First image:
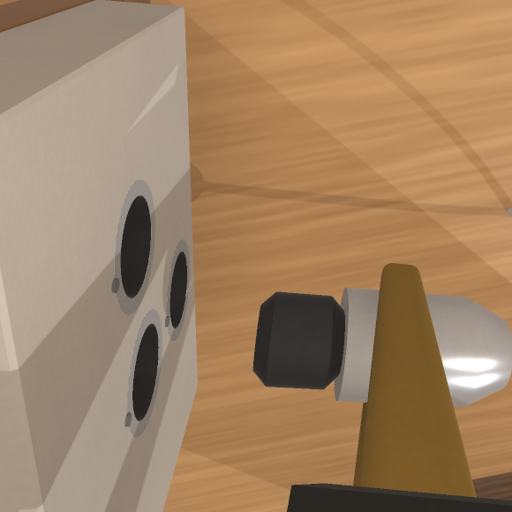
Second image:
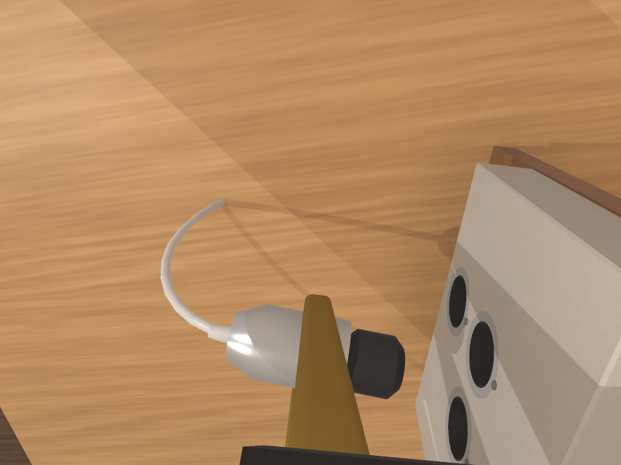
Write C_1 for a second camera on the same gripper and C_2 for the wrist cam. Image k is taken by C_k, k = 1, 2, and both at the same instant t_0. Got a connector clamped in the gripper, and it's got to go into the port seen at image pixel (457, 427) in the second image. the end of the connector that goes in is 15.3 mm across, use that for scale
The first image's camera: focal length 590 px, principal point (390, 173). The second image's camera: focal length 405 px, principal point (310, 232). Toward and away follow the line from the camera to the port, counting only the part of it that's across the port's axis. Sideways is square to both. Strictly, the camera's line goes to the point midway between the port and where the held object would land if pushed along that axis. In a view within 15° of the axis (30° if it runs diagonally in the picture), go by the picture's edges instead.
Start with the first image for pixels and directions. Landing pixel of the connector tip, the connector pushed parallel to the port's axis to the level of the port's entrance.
(143, 335)

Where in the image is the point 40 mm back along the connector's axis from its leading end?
(487, 352)

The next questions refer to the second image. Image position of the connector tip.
(399, 368)

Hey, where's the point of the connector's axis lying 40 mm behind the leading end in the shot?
(242, 337)

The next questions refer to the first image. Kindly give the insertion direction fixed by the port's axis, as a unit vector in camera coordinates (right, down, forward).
[-0.99, -0.05, -0.13]

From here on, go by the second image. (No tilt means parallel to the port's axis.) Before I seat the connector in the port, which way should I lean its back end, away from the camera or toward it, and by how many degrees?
Away from the camera, by 2.4 degrees.

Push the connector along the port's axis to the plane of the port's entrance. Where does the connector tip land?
(473, 379)

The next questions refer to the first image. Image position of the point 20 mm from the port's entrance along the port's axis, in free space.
(270, 250)

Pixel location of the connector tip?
(257, 337)

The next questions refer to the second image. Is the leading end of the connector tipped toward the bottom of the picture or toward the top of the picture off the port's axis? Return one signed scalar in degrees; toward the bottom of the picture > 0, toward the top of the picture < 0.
2.7

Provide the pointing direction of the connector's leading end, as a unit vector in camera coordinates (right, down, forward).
[0.98, 0.19, -0.03]

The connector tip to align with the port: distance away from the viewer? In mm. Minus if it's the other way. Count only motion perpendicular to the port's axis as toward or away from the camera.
11.3

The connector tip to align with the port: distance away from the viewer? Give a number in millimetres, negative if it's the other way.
11.3

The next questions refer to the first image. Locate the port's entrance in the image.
(136, 246)

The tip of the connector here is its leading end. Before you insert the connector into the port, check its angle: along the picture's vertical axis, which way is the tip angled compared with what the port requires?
Up

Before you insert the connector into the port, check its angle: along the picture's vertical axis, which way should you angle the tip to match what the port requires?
Down
